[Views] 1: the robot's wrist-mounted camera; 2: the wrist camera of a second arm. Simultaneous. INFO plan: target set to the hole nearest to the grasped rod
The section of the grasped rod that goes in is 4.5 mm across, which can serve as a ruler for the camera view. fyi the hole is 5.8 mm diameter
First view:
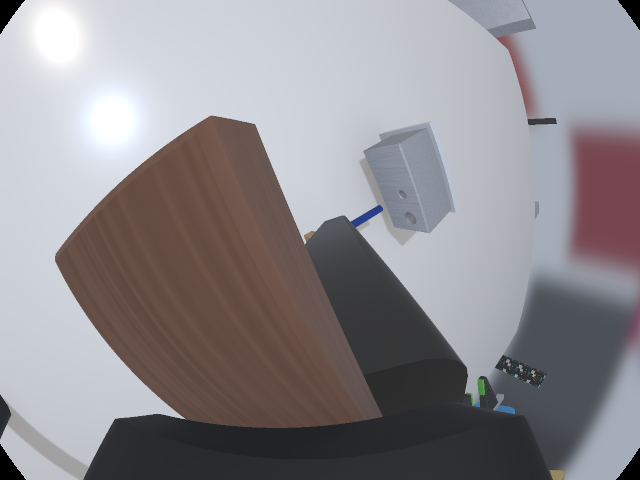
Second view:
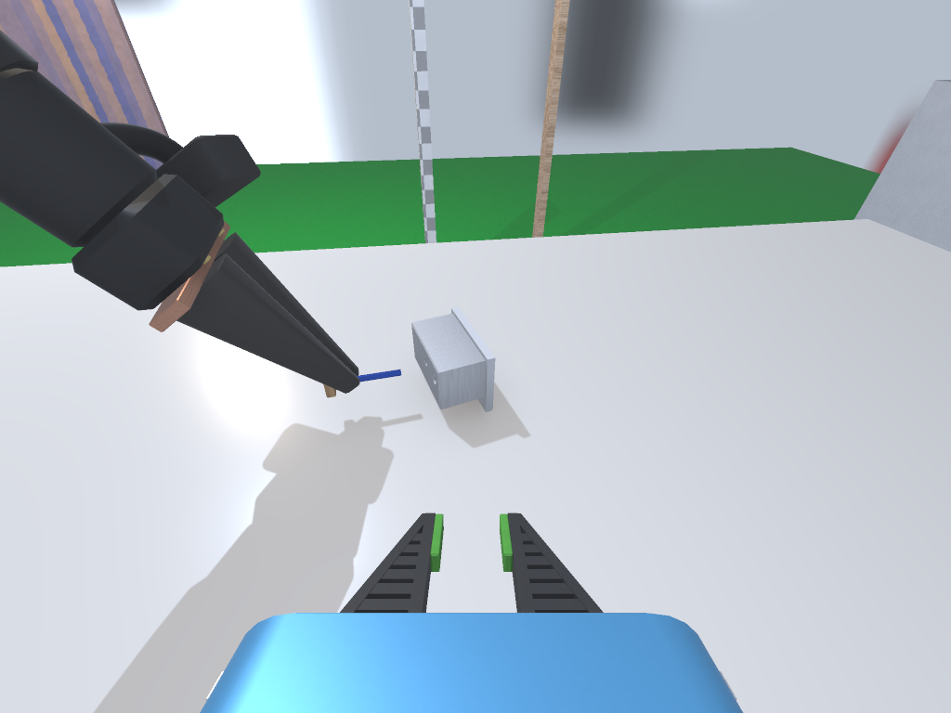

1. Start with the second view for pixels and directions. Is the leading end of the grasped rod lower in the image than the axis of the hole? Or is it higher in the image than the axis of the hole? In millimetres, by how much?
2.9 mm lower

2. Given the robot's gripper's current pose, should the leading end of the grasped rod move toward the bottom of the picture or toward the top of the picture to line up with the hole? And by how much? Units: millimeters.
2.9 mm up

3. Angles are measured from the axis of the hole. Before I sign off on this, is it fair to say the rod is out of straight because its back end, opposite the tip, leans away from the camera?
Yes

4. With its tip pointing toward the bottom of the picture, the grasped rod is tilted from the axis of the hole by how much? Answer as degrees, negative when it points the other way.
6

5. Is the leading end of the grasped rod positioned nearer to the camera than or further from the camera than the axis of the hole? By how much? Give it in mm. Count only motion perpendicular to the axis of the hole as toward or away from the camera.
2.8 mm further
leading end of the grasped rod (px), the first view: (380, 208)
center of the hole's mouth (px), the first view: (402, 194)
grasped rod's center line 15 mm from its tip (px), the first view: (363, 218)
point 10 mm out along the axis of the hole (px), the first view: (393, 202)
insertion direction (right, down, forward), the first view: [0.76, -0.57, 0.32]
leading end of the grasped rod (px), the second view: (400, 372)
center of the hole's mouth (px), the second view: (425, 361)
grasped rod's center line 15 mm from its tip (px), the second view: (379, 375)
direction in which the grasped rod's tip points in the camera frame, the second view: [0.96, -0.14, 0.22]
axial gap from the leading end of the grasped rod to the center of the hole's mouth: 18.1 mm
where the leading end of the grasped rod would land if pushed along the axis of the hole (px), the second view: (425, 366)
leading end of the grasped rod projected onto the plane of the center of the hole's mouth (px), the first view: (397, 194)

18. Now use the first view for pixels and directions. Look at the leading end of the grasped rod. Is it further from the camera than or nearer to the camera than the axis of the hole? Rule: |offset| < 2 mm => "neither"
further
